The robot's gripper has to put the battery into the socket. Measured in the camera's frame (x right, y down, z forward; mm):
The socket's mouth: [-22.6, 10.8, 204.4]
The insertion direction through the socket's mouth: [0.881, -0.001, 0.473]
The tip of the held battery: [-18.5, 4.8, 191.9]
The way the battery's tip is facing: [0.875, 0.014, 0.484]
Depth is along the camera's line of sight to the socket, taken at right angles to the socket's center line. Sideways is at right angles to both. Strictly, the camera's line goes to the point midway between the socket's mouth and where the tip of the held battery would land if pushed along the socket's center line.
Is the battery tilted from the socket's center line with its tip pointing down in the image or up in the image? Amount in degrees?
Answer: 0.8° down
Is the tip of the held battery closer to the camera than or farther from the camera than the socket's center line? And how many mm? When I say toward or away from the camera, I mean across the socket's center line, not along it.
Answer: 13.2 mm closer
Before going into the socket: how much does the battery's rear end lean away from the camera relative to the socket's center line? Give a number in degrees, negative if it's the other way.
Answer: -0.8
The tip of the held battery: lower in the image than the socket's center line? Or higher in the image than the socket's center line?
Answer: Higher
